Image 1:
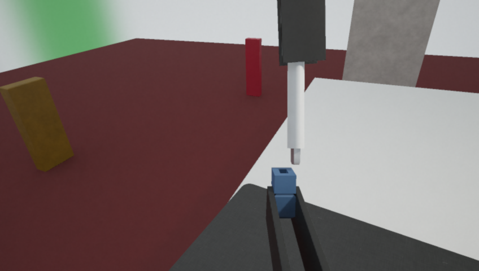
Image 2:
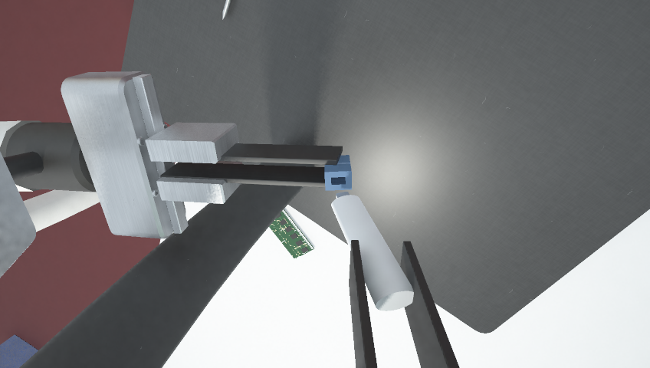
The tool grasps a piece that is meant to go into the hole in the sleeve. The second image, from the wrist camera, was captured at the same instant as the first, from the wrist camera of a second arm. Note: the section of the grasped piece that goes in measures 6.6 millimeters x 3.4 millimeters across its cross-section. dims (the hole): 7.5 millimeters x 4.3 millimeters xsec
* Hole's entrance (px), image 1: (283, 171)
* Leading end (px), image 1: (295, 164)
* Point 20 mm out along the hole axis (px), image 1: (284, 133)
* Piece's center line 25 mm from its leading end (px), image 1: (295, 117)
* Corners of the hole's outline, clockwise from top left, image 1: (278, 169), (286, 169), (288, 173), (280, 173)
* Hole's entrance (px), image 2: (338, 180)
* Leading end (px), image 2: (341, 194)
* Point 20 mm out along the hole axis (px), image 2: (339, 199)
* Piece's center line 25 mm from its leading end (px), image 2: (354, 219)
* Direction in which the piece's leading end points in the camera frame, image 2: [-0.20, -0.44, 0.88]
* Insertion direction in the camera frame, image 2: [0.00, -0.45, 0.90]
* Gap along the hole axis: 3.3 mm
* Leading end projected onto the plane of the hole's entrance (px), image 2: (341, 191)
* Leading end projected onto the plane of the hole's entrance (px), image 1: (295, 170)

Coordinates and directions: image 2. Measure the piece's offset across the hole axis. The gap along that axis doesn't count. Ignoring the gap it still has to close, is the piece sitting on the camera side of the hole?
No

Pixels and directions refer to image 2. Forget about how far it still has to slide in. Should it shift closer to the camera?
Yes

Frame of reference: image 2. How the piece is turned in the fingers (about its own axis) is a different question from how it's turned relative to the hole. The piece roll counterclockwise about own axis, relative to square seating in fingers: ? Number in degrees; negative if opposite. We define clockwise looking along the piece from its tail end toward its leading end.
8
